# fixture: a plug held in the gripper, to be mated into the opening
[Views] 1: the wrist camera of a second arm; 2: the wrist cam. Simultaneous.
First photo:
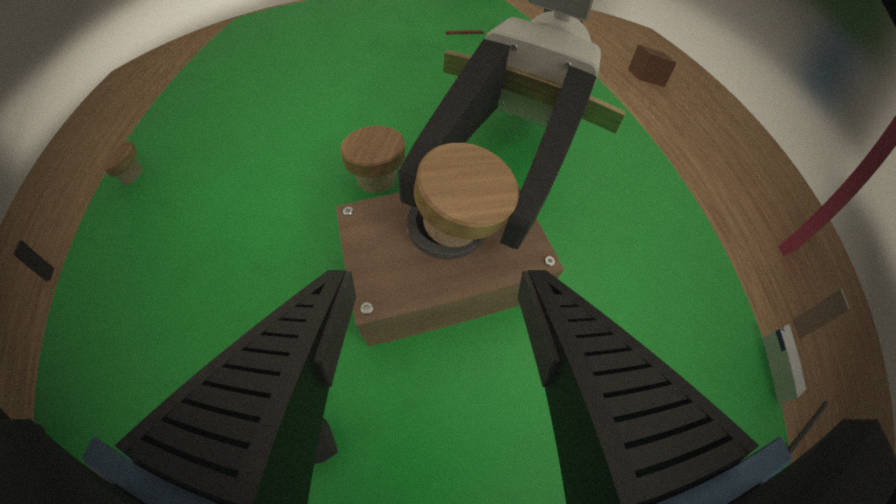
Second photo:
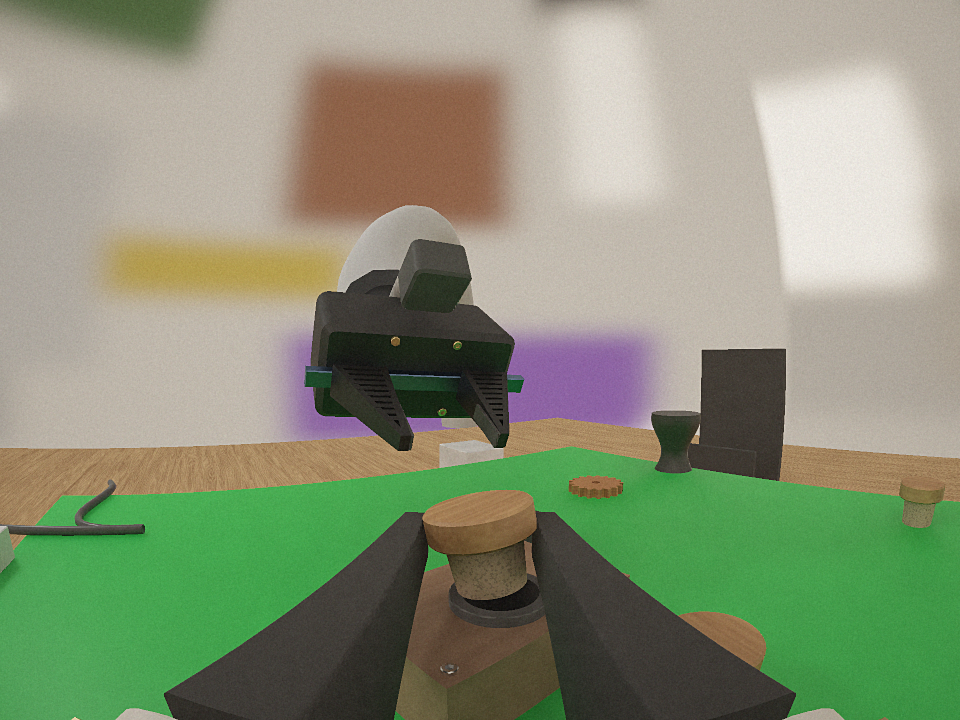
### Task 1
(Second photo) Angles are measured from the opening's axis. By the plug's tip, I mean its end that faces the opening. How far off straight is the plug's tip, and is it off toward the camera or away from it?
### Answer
3°, toward the camera
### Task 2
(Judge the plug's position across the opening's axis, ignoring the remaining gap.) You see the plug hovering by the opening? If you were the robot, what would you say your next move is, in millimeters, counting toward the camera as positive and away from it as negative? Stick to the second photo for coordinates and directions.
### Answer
+1.4 mm
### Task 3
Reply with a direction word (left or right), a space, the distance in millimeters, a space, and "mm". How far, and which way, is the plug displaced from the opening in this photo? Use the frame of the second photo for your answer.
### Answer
left 2.8 mm
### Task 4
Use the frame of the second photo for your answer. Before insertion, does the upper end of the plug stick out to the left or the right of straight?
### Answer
left
